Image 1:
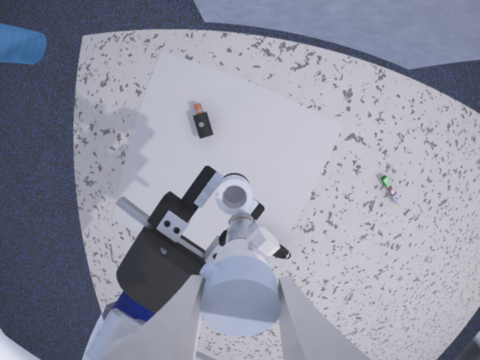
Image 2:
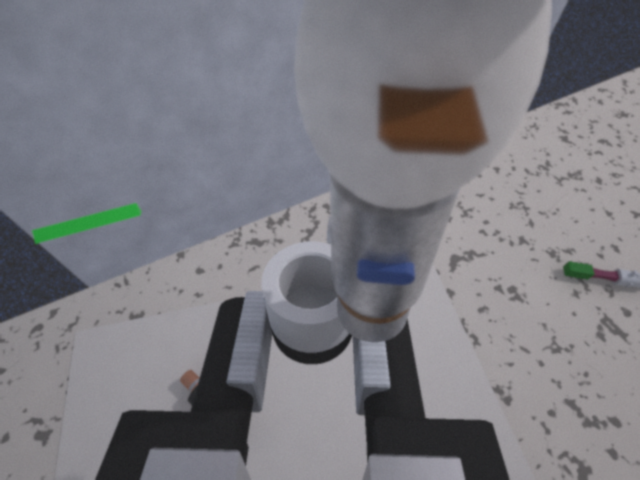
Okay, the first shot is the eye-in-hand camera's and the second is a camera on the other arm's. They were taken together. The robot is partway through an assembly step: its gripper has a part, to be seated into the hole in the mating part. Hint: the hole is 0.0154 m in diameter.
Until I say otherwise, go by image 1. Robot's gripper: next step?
Tilt the part's rear end 2.3° to the right, pivoting on its tip. Shift the part 4.3 mm to the left and 16.1 mm nearer to the camera. Then guide it straight in.

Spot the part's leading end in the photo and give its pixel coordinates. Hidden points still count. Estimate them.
(242, 222)

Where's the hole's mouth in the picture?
(234, 197)

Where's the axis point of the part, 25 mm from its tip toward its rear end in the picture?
(242, 240)

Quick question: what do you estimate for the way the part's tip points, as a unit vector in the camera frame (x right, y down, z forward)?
[0.02, -0.21, 0.98]

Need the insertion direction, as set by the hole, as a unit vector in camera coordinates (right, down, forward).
[-0.02, -0.20, 0.98]

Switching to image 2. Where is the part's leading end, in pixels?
(371, 310)

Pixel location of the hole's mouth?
(310, 279)

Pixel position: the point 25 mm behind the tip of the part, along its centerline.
(383, 238)

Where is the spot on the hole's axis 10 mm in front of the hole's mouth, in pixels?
(309, 253)

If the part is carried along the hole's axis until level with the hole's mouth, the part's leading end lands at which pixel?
(370, 316)

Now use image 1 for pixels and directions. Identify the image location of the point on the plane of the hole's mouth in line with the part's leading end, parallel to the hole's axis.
(242, 221)

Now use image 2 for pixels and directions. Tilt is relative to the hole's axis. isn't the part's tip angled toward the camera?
no
